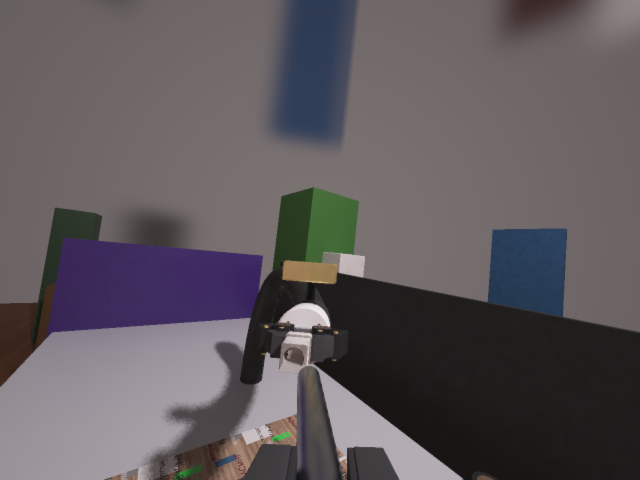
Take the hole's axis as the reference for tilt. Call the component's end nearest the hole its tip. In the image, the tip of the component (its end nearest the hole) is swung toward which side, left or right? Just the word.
left

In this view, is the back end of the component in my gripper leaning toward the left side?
No

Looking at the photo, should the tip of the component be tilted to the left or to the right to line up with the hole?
To the right.

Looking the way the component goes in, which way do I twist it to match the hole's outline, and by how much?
Clockwise, 23°

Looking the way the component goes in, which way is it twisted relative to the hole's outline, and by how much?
Counterclockwise, 23°

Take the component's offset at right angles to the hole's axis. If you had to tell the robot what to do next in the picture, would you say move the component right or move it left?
I'd say move it left.

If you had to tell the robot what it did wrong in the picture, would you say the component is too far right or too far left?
I'd say it's too far right.

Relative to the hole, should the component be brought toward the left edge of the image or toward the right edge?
It should be brought toward the left edge.

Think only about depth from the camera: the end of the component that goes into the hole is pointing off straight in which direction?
Away from the camera

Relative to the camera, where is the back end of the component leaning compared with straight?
Toward the camera
